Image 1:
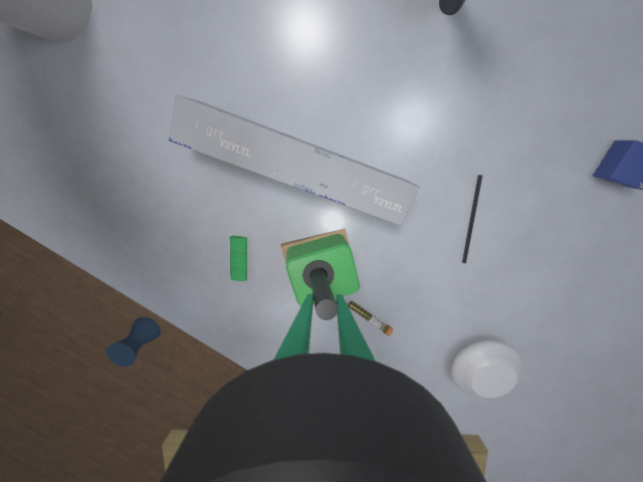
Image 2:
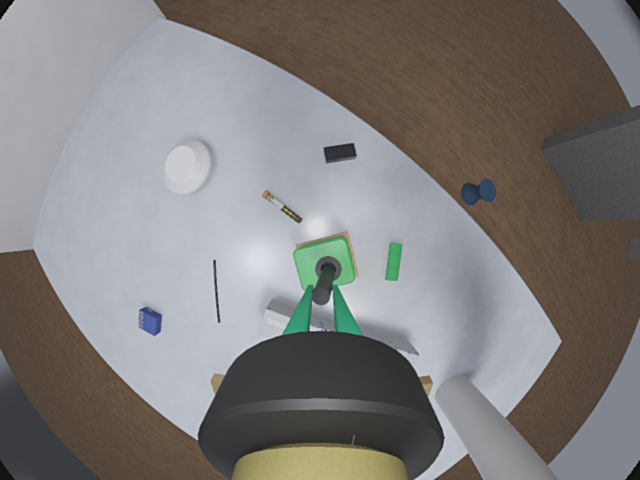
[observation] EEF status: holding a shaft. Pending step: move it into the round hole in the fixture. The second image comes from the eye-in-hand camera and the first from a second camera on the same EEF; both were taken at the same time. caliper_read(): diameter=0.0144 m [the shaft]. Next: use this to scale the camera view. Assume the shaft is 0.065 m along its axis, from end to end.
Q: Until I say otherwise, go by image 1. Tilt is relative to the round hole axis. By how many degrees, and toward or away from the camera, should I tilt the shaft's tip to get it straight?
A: 5 degrees, toward the camera.

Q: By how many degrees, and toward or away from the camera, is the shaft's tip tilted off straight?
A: 5 degrees, away from the camera.

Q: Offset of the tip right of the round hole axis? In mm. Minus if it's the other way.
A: -1

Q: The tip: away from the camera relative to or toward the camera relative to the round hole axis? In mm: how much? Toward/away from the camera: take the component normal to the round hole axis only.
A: Toward, 1 mm
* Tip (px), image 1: (317, 276)
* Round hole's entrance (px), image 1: (318, 275)
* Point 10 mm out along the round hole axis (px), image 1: (319, 280)
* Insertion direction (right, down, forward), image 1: [-0.10, -0.30, 0.95]
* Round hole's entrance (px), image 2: (328, 269)
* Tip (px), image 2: (328, 270)
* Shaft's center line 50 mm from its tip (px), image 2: (323, 289)
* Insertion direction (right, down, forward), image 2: [0.13, -0.09, 0.99]
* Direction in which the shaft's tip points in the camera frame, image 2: [0.13, -0.18, 0.97]
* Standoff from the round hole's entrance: 3 mm
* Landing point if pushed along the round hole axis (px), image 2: (329, 270)
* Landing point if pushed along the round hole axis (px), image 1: (317, 274)

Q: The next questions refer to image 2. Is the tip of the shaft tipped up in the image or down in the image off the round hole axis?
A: Up

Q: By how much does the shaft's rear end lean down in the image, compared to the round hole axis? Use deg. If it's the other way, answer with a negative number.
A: 6
